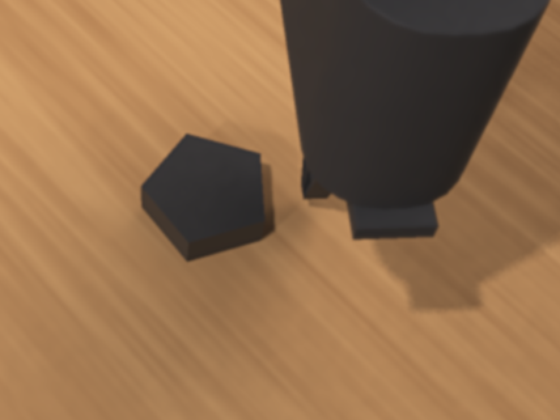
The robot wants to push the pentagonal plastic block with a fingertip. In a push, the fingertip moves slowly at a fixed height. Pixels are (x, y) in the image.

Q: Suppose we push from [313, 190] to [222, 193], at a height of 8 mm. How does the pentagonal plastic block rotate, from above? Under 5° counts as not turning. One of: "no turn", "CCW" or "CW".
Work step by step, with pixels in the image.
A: In the image, it goes mostly left.
The center of mass is at [207, 196].
The push's line passes through the center of mass.
Pushing left, through the center of mass, slides it with almost no turn.
Answer: no turn
